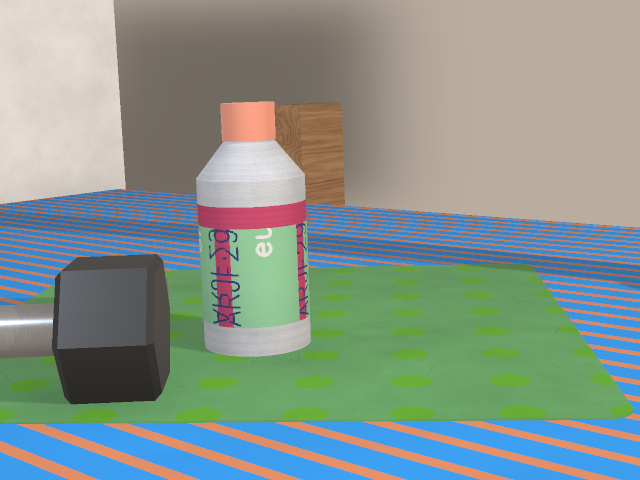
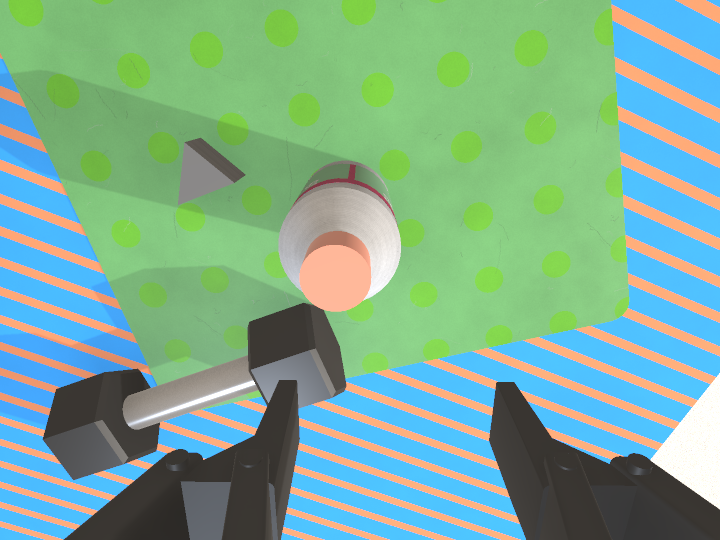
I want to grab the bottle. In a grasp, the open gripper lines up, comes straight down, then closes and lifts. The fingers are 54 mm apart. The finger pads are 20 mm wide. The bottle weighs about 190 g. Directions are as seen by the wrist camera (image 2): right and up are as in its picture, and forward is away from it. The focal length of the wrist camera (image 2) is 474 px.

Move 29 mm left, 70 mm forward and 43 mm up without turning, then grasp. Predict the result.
It's held firmly, and lifts cleanly.

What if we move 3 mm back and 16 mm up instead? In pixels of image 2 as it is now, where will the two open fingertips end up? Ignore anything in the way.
(298, 354) and (496, 356)

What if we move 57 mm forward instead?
(317, 368) and (452, 369)
